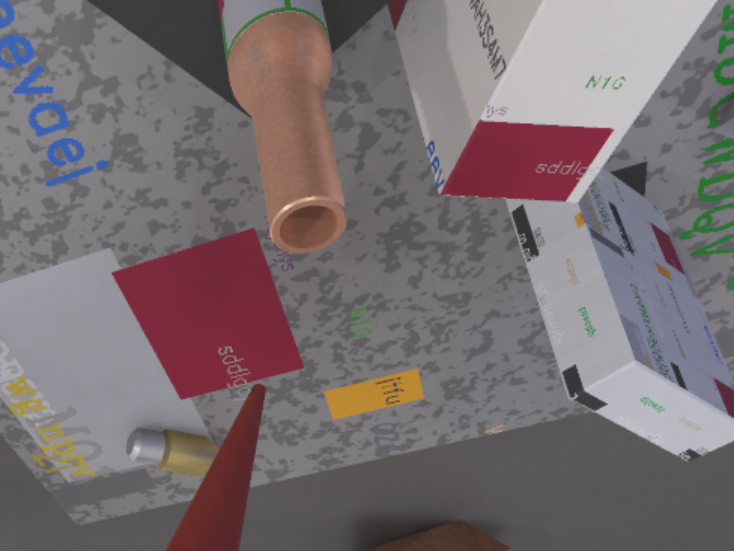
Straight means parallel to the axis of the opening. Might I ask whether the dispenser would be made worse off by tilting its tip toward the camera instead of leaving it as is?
No

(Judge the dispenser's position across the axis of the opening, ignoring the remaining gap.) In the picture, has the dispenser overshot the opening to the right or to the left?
It has overshot to the left.

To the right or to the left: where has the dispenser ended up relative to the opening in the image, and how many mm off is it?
To the left, 11.2 mm

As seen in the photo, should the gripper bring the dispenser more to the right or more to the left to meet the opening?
It should bring it more to the right.

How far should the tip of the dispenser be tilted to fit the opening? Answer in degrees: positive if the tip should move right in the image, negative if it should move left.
-20°

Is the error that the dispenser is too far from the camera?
No

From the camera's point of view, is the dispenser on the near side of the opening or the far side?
The near side.
